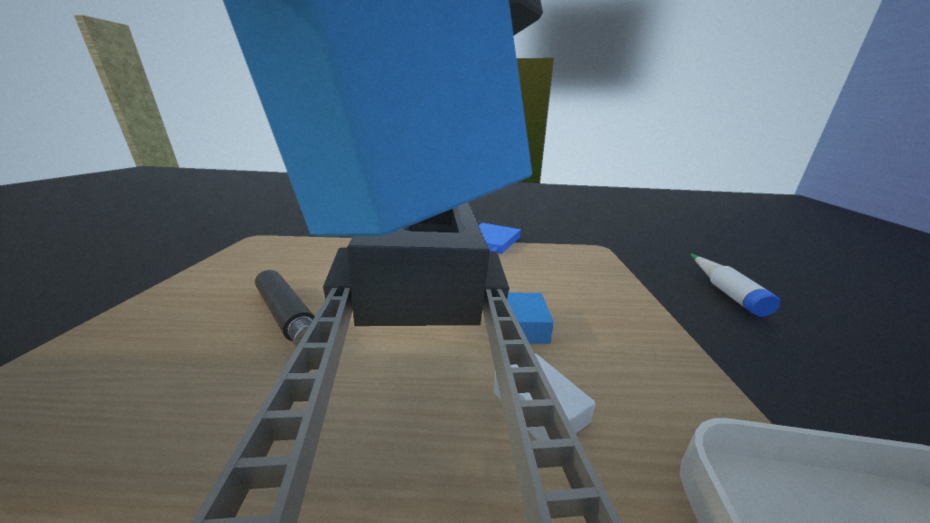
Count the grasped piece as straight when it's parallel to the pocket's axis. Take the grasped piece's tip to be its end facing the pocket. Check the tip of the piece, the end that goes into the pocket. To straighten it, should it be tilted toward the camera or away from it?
Away from it
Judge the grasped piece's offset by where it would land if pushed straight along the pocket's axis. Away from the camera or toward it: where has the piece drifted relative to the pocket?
Toward it
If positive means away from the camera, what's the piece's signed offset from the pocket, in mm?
-72 mm
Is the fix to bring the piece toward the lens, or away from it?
Away from the lens, 72 mm.
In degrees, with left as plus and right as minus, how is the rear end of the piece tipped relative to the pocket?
+15.7°
